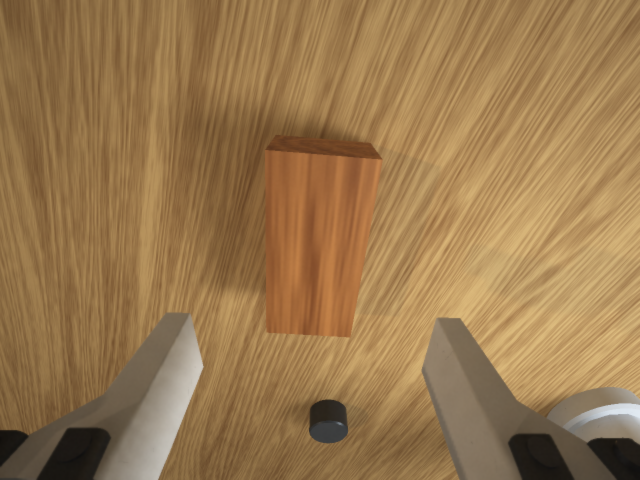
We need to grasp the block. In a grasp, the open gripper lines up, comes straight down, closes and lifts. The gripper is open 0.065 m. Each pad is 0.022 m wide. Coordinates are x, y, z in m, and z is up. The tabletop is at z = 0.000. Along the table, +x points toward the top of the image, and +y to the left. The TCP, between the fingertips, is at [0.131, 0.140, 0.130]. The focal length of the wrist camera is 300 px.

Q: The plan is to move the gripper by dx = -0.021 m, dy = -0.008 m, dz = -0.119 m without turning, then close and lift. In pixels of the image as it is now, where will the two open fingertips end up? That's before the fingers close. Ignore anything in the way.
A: [280, 223] and [378, 225]

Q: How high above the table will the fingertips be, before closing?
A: 0.011 m

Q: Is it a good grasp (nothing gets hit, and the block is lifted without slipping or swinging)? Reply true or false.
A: false

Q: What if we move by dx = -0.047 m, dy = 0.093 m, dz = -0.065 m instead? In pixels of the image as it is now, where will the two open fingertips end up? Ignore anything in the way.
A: [86, 310] and [206, 312]

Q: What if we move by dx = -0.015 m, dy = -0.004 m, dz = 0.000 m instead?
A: [218, 376] and [431, 379]

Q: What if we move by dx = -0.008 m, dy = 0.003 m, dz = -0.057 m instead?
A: [238, 257] and [380, 260]

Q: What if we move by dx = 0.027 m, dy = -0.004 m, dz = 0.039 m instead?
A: [79, 433] and [596, 440]
